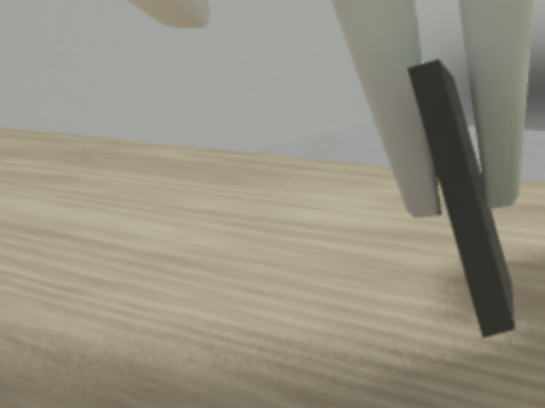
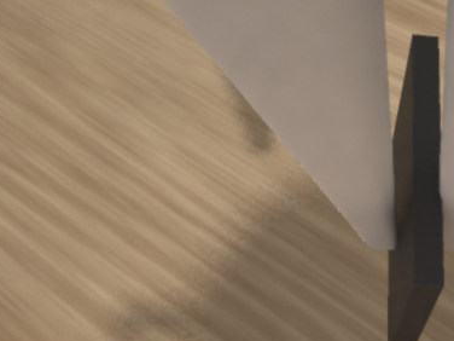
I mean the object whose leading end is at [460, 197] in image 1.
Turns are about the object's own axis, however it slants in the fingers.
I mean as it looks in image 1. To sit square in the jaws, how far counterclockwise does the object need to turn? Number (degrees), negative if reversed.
-8

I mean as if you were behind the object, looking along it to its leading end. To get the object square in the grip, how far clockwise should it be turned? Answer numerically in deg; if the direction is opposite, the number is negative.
-8

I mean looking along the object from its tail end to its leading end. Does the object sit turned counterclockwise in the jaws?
no

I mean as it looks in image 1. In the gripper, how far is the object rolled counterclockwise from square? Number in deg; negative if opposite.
8

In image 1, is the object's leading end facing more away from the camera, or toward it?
toward
